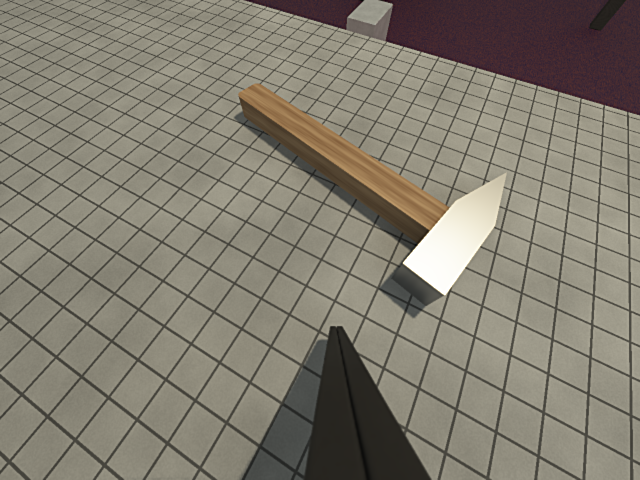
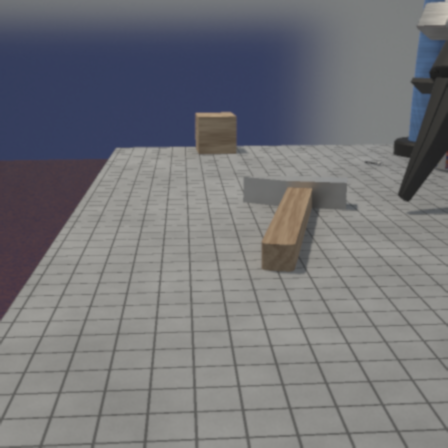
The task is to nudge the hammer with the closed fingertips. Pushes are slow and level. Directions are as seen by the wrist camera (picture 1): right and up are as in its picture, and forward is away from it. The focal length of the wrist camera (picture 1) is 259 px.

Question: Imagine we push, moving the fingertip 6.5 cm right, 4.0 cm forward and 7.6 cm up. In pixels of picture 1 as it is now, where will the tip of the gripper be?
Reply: (430, 198)

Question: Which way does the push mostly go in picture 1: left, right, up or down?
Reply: up

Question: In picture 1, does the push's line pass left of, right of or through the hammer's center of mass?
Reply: Left of it

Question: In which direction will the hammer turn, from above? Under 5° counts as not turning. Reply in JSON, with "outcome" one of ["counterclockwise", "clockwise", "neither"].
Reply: {"outcome": "clockwise"}

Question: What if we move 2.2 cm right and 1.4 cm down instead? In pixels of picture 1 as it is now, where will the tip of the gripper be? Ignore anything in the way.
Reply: (379, 363)

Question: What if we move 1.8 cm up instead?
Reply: (335, 301)
